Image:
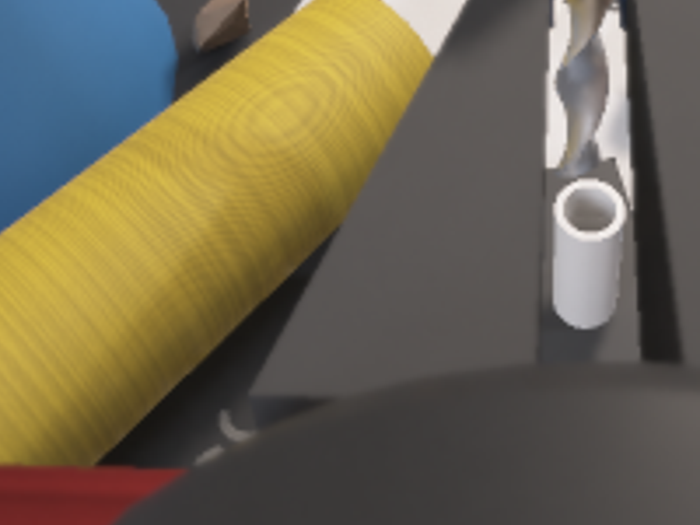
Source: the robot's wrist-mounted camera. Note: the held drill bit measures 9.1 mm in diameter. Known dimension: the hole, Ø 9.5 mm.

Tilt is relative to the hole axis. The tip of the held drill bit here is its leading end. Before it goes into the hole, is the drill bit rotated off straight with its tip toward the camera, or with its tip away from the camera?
It's rotated with its tip toward the camera.

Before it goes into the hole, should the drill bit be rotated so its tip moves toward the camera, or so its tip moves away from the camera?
It should be rotated so its tip moves away from the camera.

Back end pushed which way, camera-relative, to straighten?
Toward the camera.

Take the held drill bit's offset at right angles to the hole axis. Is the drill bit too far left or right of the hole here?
left

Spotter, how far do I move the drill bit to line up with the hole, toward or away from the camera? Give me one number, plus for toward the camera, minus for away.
+1.9 mm

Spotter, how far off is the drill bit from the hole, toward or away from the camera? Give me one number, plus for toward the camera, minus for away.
-1.9 mm

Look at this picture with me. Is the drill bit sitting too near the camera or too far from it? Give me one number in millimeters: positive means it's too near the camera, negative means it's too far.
-1.9 mm
